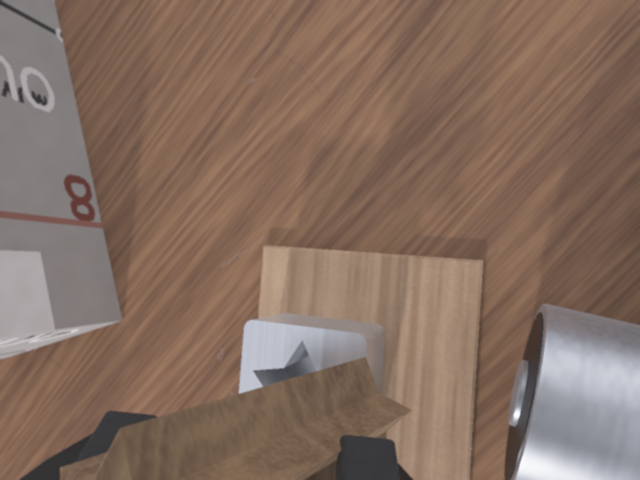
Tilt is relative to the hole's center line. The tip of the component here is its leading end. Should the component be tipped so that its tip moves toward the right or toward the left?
Its tip should move toward the left.
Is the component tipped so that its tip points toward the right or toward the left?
Its tip points toward the right.
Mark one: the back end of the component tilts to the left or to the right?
left
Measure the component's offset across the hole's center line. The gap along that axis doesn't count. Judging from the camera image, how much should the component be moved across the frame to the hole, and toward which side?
13.8 mm toward the left
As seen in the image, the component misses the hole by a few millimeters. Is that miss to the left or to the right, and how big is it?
To the right, 13.8 mm
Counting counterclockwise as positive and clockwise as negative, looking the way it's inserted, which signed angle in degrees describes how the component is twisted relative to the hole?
-2°
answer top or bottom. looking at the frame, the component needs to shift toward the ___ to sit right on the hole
top
